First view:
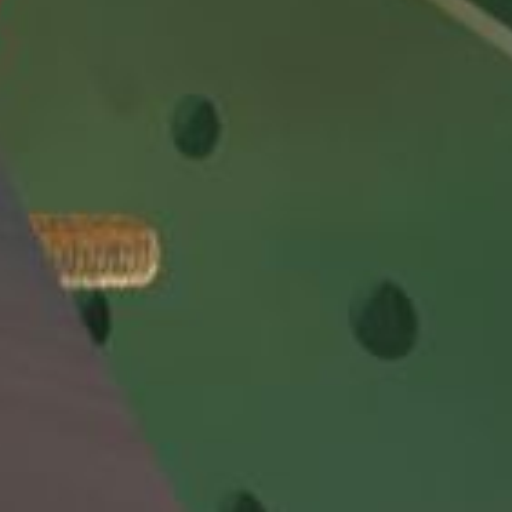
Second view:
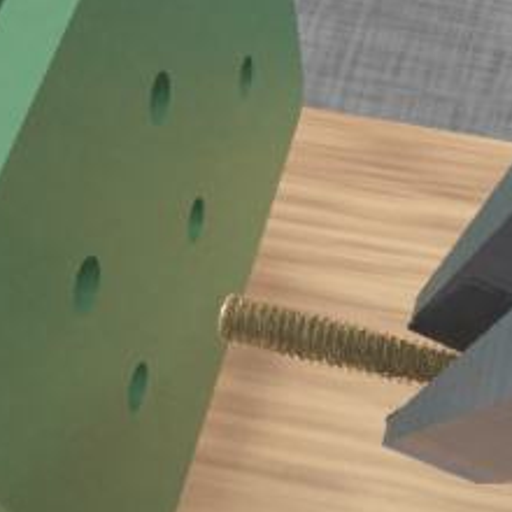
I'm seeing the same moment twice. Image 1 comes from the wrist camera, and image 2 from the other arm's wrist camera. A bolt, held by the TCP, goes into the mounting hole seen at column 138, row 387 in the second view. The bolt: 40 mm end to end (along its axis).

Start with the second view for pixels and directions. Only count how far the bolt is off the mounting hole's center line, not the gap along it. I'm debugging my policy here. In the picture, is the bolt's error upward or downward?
Upward
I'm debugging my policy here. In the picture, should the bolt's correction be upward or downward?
Downward
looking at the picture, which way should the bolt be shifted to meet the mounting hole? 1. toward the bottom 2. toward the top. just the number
1
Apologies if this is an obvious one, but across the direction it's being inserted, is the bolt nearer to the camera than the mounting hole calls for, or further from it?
nearer
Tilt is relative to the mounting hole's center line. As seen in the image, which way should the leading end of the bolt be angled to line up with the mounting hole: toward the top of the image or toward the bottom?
bottom
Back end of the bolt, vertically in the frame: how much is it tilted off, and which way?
3°, down
